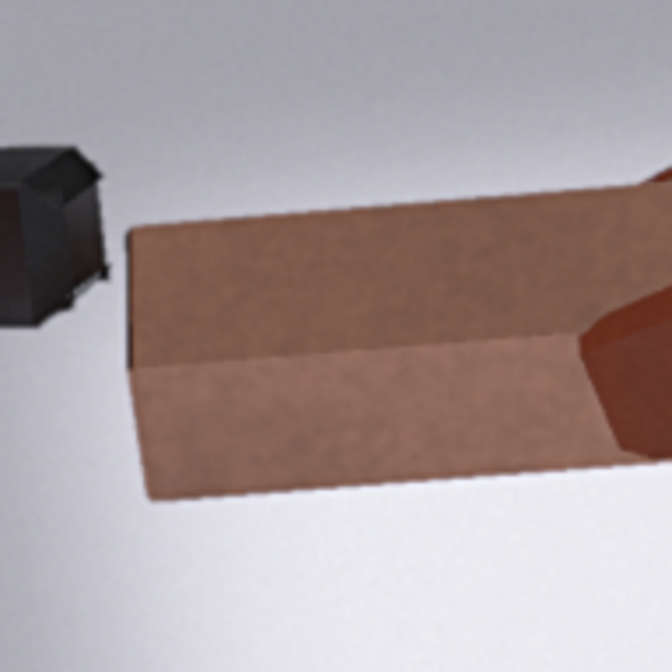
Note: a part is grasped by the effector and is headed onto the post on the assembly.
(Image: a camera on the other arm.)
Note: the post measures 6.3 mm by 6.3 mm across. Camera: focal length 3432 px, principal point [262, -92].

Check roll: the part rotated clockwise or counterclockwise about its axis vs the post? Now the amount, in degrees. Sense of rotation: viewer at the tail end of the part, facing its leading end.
clockwise, 15 degrees
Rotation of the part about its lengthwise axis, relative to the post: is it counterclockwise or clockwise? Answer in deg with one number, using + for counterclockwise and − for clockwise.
-15
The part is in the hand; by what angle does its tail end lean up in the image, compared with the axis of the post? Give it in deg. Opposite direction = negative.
5
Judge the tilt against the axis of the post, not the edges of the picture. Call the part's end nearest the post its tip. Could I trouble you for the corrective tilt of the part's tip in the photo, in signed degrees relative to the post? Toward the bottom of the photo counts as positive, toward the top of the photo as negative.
-5°
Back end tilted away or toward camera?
away
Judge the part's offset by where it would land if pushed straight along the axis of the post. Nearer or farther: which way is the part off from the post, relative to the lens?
Farther
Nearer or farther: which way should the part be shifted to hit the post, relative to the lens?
Nearer
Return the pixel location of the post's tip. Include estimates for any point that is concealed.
[86, 235]
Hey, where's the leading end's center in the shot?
[143, 360]
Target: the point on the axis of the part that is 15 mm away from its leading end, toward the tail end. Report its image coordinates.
[502, 332]
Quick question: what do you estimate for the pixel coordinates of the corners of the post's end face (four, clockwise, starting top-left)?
[54, 192], [103, 159], [116, 277], [68, 314]
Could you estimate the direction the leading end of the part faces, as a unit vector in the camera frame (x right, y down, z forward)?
[-0.99, 0.09, 0.07]
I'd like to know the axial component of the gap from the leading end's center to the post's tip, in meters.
0.0019 m
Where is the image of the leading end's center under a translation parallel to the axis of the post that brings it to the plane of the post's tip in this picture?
[102, 360]
